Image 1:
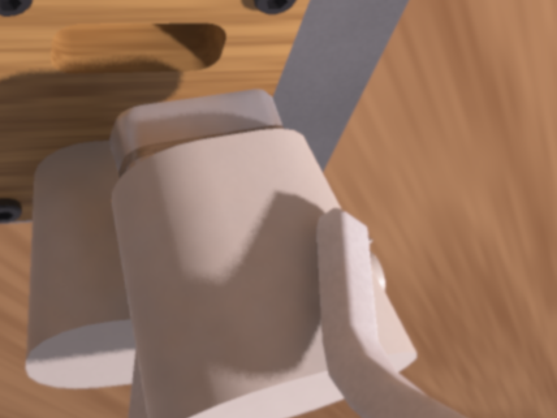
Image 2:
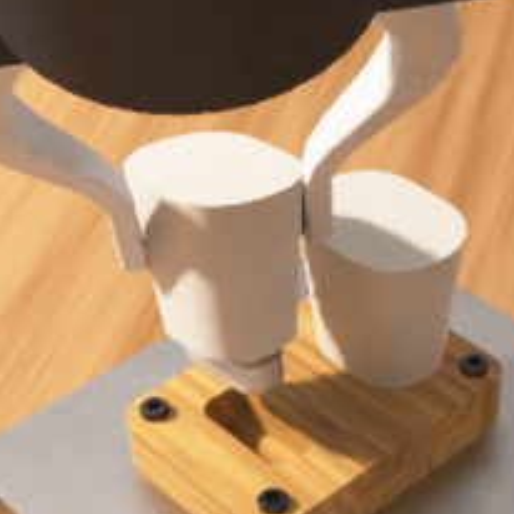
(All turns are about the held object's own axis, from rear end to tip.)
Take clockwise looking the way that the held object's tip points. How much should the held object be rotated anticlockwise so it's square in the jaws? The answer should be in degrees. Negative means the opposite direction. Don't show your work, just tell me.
-30.1
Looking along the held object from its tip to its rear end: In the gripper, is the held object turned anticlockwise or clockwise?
clockwise
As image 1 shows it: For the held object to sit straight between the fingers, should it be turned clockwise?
yes
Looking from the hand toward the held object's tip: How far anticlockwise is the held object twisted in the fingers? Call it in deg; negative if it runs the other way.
30.1
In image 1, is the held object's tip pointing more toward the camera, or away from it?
away
